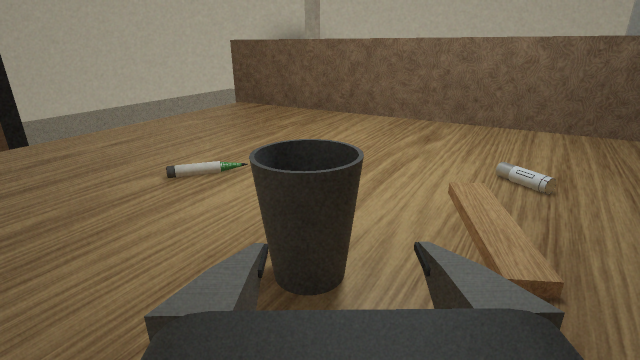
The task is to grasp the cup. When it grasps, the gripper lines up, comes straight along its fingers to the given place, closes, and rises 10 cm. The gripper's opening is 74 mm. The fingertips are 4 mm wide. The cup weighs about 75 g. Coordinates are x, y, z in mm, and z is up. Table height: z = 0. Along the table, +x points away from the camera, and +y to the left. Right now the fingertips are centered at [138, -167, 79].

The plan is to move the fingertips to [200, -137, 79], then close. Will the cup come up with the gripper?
No

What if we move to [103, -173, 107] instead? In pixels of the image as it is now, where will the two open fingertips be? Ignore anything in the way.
[269, 234] and [458, 233]

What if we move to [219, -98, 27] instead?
[197, 250] and [293, 249]

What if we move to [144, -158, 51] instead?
[256, 285] and [390, 284]

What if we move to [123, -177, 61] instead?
[286, 295] and [438, 294]

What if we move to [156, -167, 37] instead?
[276, 291] and [400, 290]

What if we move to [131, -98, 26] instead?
[146, 339] and [281, 338]

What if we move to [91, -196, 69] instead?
[328, 331] and [514, 329]
